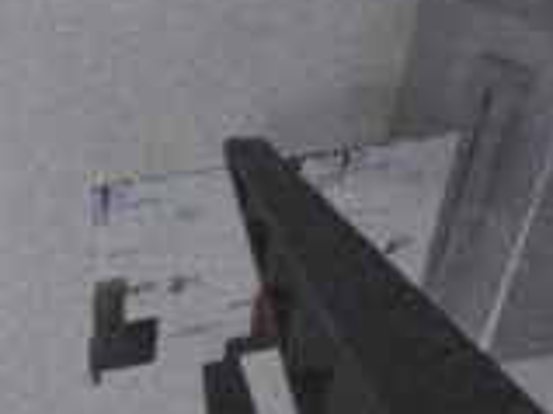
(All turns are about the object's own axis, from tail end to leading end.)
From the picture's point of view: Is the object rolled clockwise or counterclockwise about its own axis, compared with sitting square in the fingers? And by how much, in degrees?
0 deg
